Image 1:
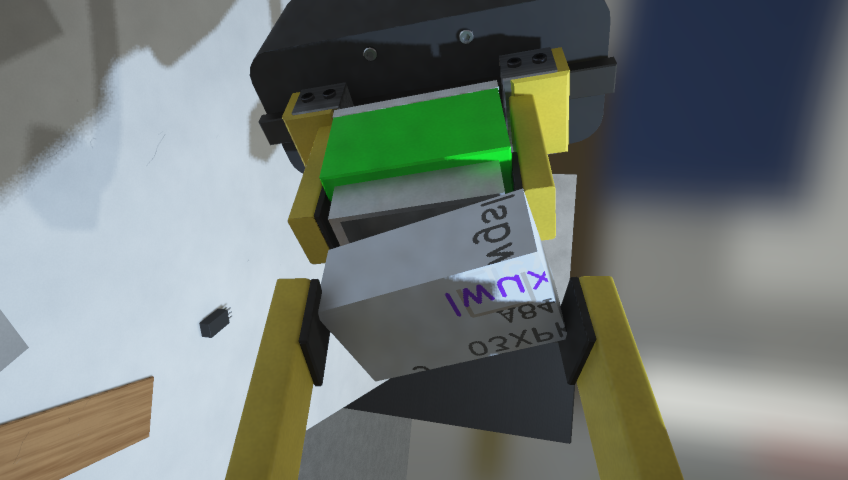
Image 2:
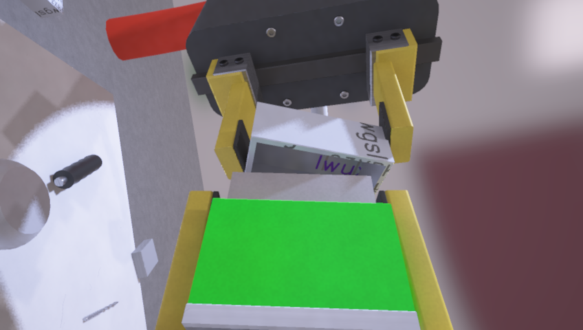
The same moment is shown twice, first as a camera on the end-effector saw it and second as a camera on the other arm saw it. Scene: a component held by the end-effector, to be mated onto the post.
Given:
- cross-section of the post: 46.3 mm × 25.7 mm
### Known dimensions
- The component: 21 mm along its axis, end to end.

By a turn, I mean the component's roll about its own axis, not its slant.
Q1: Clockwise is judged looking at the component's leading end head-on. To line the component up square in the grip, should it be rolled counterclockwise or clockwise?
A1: counterclockwise
